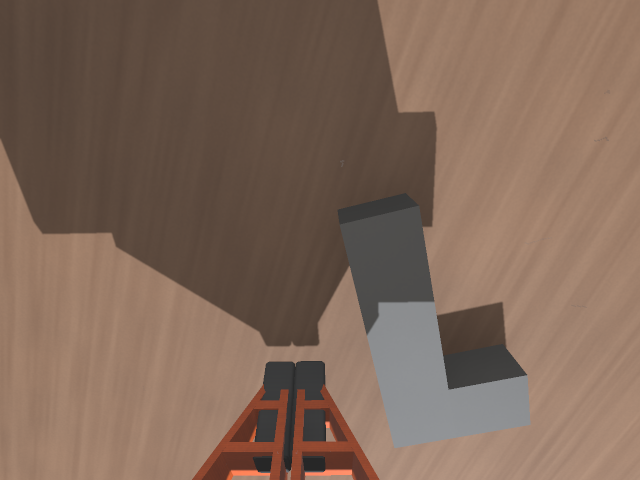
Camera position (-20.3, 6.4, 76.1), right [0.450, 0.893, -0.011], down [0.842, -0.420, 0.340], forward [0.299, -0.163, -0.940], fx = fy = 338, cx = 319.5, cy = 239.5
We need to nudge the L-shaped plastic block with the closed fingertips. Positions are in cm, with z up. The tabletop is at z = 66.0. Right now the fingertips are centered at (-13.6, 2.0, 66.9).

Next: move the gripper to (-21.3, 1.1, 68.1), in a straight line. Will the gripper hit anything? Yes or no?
No
